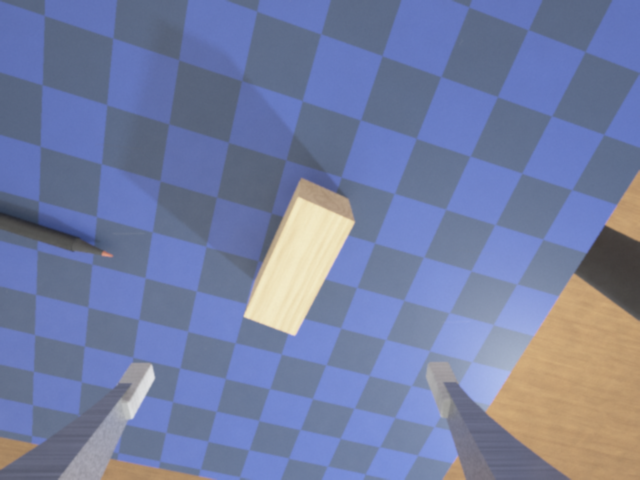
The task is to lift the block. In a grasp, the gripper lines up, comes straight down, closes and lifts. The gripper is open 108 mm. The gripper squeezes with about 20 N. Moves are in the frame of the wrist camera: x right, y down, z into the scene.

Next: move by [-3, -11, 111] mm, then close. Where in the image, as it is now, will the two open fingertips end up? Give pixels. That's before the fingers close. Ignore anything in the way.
[220, 298] and [377, 298]

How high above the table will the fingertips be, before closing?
17 mm

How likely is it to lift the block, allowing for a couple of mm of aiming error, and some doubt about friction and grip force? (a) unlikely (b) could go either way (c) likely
c

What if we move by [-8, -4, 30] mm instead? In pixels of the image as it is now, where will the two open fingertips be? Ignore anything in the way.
[165, 339] and [392, 339]

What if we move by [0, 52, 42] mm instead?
[190, 444] and [403, 442]
